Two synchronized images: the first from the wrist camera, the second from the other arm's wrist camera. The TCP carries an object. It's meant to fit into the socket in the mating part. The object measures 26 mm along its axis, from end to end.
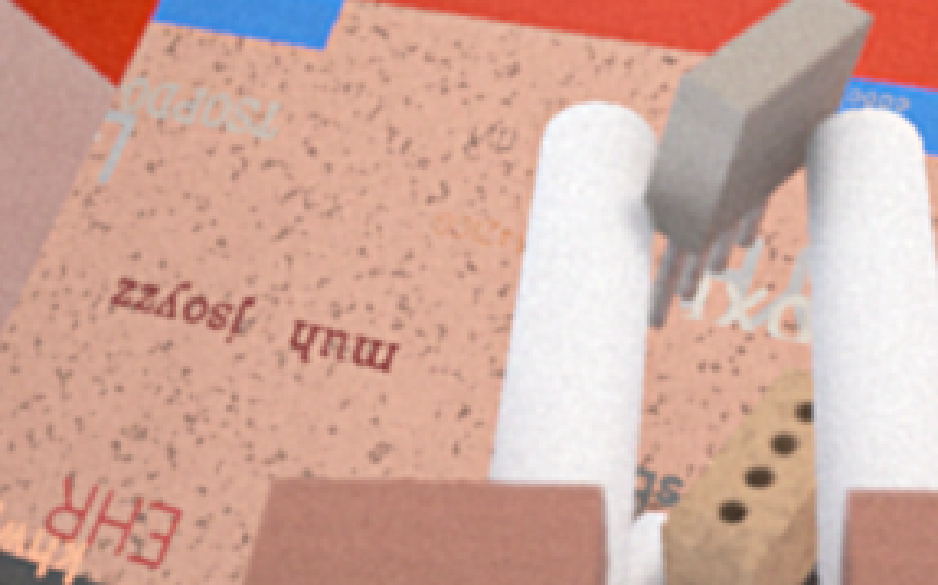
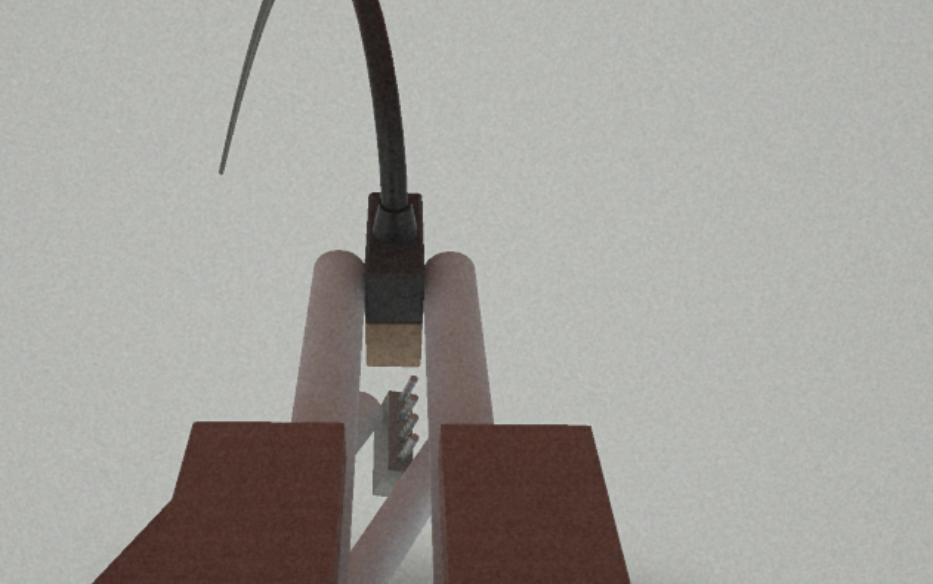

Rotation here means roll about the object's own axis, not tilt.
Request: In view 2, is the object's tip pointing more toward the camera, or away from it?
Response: toward

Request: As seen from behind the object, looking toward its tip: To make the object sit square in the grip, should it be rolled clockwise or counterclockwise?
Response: counterclockwise

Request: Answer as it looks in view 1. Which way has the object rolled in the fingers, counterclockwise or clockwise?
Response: clockwise
